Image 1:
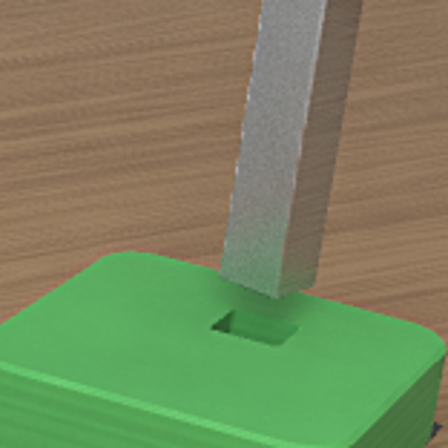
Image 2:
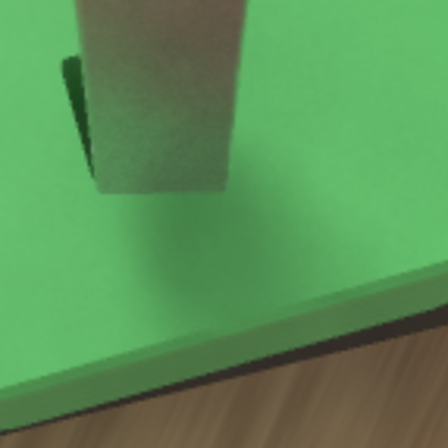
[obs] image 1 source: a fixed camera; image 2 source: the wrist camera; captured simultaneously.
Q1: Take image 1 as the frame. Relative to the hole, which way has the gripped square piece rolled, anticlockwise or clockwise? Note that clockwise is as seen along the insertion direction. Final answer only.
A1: Clockwise
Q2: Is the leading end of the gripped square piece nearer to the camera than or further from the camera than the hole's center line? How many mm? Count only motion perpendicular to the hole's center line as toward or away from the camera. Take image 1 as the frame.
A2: 5.8 mm further
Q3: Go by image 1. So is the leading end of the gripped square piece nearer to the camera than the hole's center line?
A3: No
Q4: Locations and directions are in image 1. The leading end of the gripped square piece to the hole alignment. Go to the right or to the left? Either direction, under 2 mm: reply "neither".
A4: neither
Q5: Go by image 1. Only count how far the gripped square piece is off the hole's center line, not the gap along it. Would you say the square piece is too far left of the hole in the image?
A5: No
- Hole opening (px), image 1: (255,327)
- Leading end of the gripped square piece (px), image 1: (266,281)
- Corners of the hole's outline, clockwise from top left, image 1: (208,328), (234,308), (302,326), (277,347)
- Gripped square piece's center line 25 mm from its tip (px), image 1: (286,161)
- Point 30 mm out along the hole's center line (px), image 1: (279,182)
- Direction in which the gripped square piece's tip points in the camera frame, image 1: [-0.16, 0.94, 0.31]
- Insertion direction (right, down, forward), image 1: [-0.16, 0.94, 0.31]
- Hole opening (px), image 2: (138,104)
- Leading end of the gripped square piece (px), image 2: (161,128)
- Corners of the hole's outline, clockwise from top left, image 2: (58,60), (182,24), (218,148), (93,184)
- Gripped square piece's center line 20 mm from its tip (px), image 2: (160,60)
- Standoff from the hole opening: 7.6 mm
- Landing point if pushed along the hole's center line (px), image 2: (161,151)
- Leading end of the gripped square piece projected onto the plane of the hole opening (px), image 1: (260,318)
